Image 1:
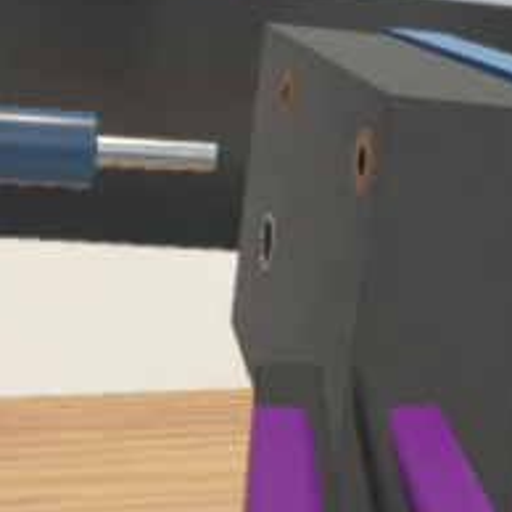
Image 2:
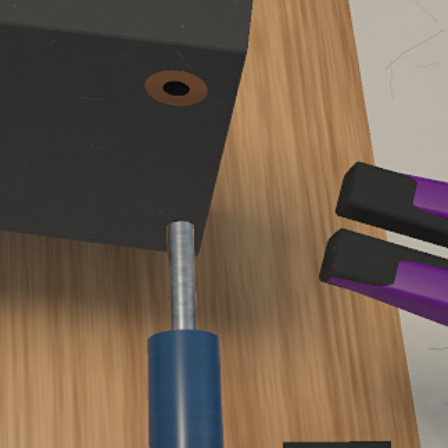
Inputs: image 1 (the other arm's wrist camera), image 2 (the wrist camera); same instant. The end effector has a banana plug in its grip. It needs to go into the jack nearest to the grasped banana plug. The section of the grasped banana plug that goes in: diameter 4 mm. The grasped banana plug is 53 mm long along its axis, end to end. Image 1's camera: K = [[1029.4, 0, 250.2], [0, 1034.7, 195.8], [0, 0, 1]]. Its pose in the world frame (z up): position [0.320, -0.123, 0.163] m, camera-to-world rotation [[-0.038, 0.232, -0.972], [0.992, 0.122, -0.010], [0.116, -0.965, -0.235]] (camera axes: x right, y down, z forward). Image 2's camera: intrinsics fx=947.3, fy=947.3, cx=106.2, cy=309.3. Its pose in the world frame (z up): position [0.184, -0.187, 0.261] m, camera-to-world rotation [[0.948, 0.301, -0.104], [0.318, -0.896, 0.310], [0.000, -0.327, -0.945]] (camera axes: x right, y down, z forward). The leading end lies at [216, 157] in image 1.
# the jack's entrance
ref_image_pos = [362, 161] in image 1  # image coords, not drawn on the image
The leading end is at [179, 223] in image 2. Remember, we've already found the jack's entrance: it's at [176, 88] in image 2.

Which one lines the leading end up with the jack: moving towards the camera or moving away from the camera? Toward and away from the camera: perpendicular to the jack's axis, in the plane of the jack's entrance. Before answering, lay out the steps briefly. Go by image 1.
Image 1: leading end at [216, 157], jack at [362, 161]
Image 2: leading end at [179, 223], jack at [176, 88]
Let g be the gap along the axis, d the offset away from image 1's camera, and s the offset downward in image 1
s ≈ 1.3 mm
In image 1 it looks 20.5 mm out along the axis: 0.96 g + 0.27 d = 20.5
In image 2 it looks 3.2 mm across the axis (right is positive): -0.98 d + 0.2 s = 3.2
Solving: g = 22.2 mm, d = -3.0 mm
Answer: Away

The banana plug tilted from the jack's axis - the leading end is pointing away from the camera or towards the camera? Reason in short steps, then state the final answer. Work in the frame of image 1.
If it were straight, the banana plug would be seen about 82° from end-on
It's seen about 75° from end-on
Its back end leans 82 - 75 = 7° towards the camera, so its leading end points away from the camera
Answer: Away

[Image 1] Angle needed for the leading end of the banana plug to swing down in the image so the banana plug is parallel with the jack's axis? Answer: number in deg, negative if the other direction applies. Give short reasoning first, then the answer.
Leading end at [216, 157]
20 mm back along its center line: [76, 149]
If it were straight, that would be at [75, 145]
The difference has a component of 3.7 px down in the image
At about 7.29 px/mm, that's 3.7 / 7.29 = 0.5 mm
Its back end leans asin(0.5 / 20) = 1° that way, so its leading end points up in the image
Answer: 1
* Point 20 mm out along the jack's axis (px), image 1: [229, 149]
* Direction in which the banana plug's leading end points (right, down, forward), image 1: [0.95, 0.04, 0.30]
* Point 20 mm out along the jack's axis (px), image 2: [160, 205]
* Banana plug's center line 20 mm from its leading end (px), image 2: [183, 354]
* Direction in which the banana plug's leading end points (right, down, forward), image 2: [0.00, -0.94, 0.33]
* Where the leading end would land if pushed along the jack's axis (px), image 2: [196, 93]
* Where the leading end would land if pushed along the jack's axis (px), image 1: [366, 170]
